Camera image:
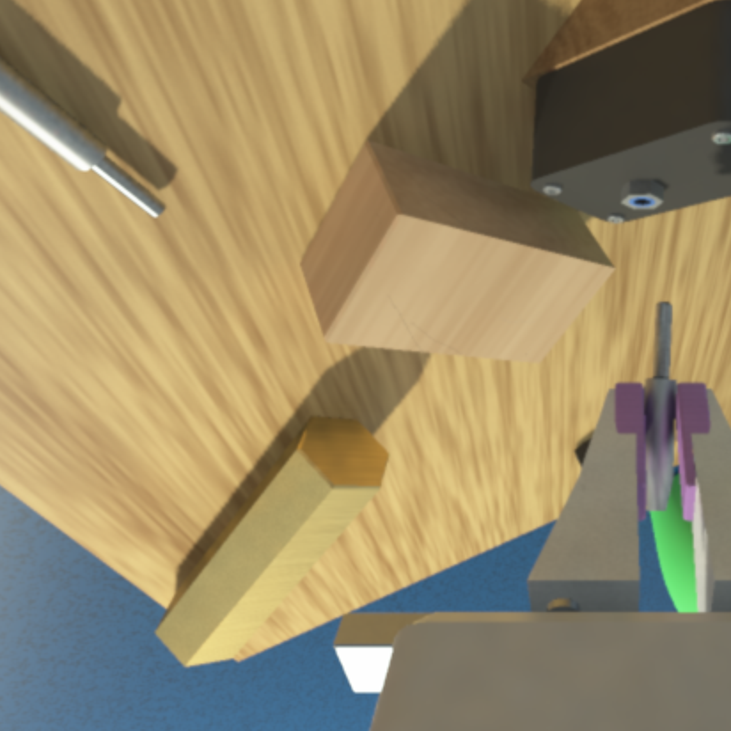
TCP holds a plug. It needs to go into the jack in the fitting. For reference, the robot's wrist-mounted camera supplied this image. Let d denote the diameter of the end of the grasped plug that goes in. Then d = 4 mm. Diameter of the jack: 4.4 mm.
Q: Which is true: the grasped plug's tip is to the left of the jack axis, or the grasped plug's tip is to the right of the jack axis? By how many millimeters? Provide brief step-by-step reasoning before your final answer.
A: Leading end at (664, 302), jack at (642, 201)
Gap along the axis ≈ 26.4 mm
Pushed straight in, it lands at (665, 196)
Its miss has a component of 23.3 px to the right
Scale that way ≈ 4.1 px/mm
Offset = 23.3 / 4.1 = 5.7 mm
Answer: 5.7 mm right

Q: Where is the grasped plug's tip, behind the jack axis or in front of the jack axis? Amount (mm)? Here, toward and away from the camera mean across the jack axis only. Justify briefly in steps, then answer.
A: Leading end at (664, 302), jack at (642, 201)
Gap along the axis ≈ 26.4 mm
Pushed straight in, it lands at (665, 196)
Its miss has a component of 5.8 px toward the viewer
Scale that way ≈ 1.54 px/mm
Offset = 5.8 / 1.54 = 3.8 mm
Answer: 3.8 mm in front

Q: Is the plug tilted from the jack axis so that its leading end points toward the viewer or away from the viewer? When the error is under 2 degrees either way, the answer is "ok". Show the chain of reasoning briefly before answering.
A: If it were straight, the plug would be seen about 76° from end-on
It's seen about 81° from end-on
Its tail end leans 81 - 76 = 5° away from the viewer, so its leading end points toward the viewer
Answer: Toward

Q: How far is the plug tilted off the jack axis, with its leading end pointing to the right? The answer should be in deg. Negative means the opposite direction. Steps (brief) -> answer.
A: Leading end at (664, 302)
30 mm back along its center line: (658, 432)
If it were straight, that would be at (662, 432)
The difference has a component of 4.0 px to the left
At about 4.42 px/mm, that's 4.0 / 4.42 = 0.9 mm
Its tail end leans asin(0.9 / 30) = 2° that way, so its leading end points to the right
Answer: 2
